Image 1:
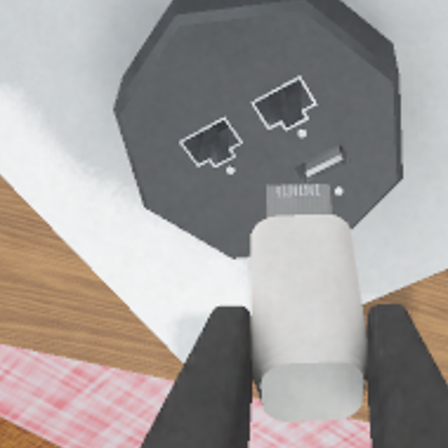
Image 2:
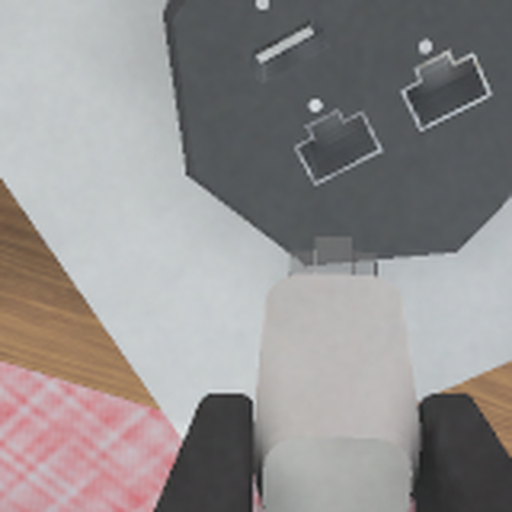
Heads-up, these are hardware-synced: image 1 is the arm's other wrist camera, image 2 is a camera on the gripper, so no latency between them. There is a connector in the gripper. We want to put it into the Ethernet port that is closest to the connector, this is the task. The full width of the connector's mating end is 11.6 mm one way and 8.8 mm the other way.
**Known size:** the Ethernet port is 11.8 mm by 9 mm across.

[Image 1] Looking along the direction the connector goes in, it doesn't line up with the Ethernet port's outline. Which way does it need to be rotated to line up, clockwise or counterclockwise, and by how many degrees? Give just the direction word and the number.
counterclockwise 28.7

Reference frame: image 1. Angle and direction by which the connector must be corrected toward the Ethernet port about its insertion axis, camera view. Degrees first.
28.7° counterclockwise

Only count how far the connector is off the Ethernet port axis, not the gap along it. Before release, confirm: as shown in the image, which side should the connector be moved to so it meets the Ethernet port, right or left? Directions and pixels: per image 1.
Left

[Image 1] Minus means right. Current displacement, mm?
-2.6 mm

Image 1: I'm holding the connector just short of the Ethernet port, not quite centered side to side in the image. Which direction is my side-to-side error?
Rightward.

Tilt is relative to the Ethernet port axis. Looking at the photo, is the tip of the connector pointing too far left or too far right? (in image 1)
It's pointing too far left.

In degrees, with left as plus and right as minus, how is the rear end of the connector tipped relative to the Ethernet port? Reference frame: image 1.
-1.8°

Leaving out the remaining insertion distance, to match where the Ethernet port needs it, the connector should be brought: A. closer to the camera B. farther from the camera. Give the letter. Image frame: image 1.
B

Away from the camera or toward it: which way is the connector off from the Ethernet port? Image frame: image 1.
toward
